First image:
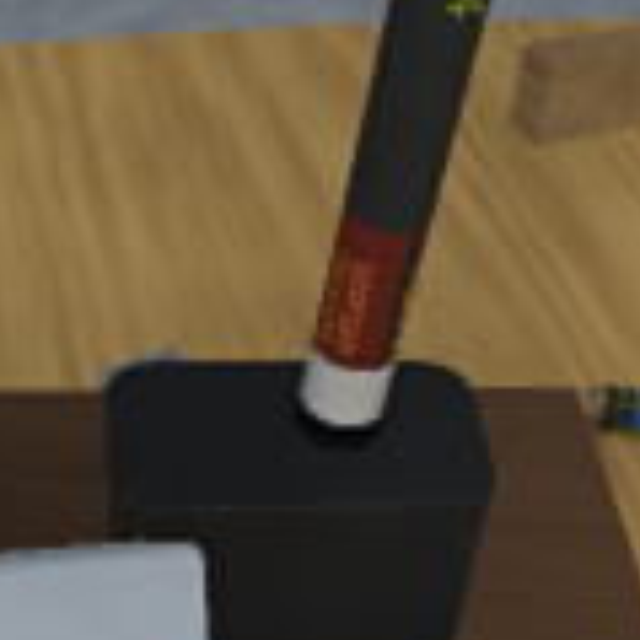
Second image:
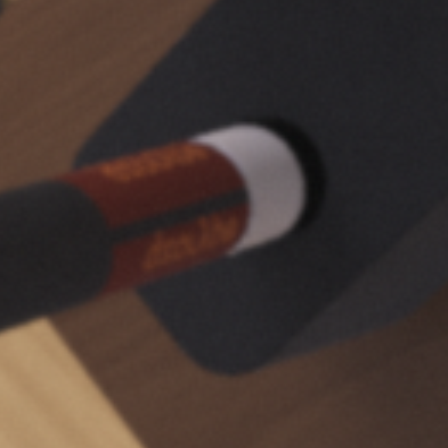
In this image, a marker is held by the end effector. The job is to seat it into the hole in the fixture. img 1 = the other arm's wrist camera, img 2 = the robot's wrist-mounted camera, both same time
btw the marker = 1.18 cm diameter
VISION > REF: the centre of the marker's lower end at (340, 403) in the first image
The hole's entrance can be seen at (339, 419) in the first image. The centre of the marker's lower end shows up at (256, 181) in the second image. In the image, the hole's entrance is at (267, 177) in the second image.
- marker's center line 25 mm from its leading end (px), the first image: (375, 260)
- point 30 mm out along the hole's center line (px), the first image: (362, 249)
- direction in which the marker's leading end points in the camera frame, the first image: [-0.18, 0.73, 0.66]
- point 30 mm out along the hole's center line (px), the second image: (109, 208)
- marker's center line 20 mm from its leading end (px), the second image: (143, 216)
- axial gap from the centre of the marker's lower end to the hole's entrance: 2.9 mm
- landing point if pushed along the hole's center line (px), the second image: (269, 179)
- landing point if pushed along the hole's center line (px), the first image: (338, 418)
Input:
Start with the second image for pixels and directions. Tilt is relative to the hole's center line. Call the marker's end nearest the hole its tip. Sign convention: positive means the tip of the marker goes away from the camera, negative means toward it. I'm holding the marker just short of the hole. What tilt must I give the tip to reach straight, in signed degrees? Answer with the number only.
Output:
4.0
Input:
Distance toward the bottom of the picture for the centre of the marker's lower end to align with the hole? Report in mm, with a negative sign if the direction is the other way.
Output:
-0.2
